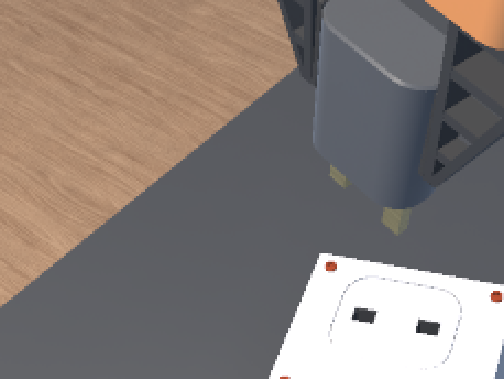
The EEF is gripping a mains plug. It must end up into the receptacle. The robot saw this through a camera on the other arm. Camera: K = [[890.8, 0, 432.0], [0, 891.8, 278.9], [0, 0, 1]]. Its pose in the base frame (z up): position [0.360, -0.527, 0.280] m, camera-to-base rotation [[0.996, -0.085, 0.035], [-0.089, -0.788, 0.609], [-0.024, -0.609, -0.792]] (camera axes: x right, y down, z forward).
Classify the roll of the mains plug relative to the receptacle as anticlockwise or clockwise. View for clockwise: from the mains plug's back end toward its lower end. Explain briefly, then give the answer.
Across its lower end, its midline runs from (334, 173) to (401, 233)
Matched to the receptacle, that would run from (320, 188) to (414, 217)
So it's rolled about 30° clockwise
Answer: Clockwise
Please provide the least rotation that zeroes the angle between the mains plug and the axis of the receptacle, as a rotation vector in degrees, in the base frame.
[-2, -11, 0]
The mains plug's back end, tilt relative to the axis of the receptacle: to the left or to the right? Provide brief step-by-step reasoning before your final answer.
Lower end at (367, 202)
50 mm back along its center line: (388, 69)
If it were straight, that would be at (350, 63)
The difference has a component of 37.5 px to the right
At about 4.11 px/mm, that's 37.5 / 4.11 = 9.1 mm
Its back end leans asin(9.1 / 50) = 10° that way, so its lower end points to the left
Answer: Right
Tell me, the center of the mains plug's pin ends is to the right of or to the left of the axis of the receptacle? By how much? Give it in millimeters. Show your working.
Lower end at (367, 202), receptacle at (395, 321)
Gap along the axis ≈ 53.0 mm
Pushed straight in, it lands at (380, 310)
Its miss has a component of 14.1 px to the left
Scale that way ≈ 3.0 px/mm
Offset = 14.1 / 3.0 = 4.7 mm
Answer: 4.7 mm left
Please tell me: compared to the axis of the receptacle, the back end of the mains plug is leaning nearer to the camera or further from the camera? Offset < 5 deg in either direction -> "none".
none
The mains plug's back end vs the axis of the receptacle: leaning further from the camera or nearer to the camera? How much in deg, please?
3 deg nearer
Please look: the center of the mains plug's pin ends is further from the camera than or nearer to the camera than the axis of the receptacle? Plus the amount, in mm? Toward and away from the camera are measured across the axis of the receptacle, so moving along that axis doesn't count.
5.2 mm further
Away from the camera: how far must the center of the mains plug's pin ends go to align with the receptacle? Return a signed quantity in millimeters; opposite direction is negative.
-5.2
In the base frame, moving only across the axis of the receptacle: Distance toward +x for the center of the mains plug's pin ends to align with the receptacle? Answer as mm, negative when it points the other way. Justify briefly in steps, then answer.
Move to the right ≈ 4.7 mm, along [1.00, 0.03, 0.00]
Move further from the camera ≈ -5.2 mm, along [-0.03, 1.00, 0.00]
x: 4.7 × 1.0 + -5.2 × -0.03 = 4.9 mm
Answer: 4.9
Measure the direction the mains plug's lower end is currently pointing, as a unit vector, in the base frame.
[-0.18, 0.04, -0.98]
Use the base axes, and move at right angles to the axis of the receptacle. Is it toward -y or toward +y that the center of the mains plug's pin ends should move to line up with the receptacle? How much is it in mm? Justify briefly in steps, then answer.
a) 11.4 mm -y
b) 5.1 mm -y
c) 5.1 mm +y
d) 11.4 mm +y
Move to the right ≈ 4.7 mm, along [1.00, 0.03, 0.00]
Move further from the camera ≈ -5.2 mm, along [-0.03, 1.00, 0.00]
y: 4.7 × 0.03 + -5.2 × 1.0 = -5.1 mm
Answer: b
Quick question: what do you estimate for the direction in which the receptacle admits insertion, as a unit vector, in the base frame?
[0.00, 0.00, -1.00]
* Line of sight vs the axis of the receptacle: 35 deg
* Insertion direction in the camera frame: [0.02, 0.61, 0.79]
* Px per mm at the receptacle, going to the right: 3.0
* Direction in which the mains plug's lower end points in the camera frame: [-0.16, 0.58, 0.80]
